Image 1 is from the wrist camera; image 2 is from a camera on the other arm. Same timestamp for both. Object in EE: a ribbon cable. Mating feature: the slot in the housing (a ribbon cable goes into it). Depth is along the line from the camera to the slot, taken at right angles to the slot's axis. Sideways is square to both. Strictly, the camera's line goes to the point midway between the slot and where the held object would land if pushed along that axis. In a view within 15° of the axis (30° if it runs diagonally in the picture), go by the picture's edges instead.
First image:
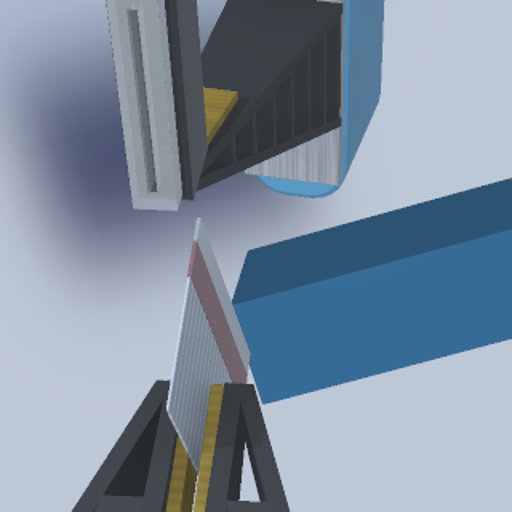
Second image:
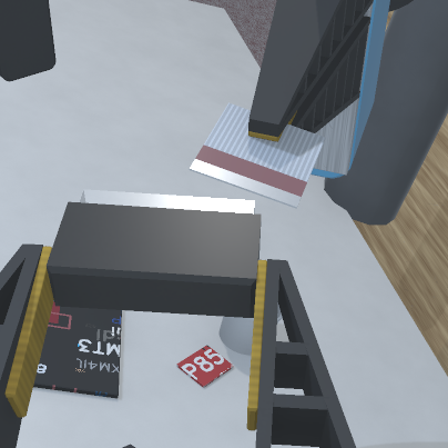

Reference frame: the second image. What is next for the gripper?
Swing the ribbon cable's tail end 13° to the left, pivoting on its leading end. Turn it 10° clockwise, as seen from its tail end. Move the ribbon cable 14 mm to the left and 12 mm toward the viewer. Then push it straight in.
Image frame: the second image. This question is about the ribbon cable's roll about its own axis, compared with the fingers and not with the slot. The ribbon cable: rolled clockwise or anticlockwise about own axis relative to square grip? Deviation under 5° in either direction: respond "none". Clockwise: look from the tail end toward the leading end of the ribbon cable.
Anticlockwise
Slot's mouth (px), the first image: (143, 107)
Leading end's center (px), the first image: (225, 290)
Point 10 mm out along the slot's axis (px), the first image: (131, 140)
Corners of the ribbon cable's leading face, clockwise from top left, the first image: (198, 221), (202, 220), (249, 350), (245, 351)
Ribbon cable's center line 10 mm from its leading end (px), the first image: (217, 348)
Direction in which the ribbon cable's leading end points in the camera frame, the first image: [0.02, -0.84, 0.54]
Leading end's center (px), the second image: (243, 188)
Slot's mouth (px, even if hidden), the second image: (170, 208)
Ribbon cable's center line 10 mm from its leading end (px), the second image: (255, 164)
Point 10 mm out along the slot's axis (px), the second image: (176, 177)
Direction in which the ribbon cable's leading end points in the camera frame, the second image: [-0.26, 0.71, -0.66]
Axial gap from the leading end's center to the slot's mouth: 26 mm
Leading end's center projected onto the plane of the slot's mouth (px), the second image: (234, 266)
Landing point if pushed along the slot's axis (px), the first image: (245, 192)
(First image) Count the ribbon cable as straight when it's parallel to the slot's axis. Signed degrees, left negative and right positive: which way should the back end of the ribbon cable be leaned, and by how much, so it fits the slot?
-4°
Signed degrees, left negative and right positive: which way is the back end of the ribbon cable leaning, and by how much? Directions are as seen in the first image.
+4°
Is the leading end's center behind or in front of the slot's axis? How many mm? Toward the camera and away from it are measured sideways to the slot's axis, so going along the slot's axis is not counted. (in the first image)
Behind, 8 mm
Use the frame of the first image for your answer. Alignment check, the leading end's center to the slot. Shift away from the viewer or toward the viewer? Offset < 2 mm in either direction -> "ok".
Toward
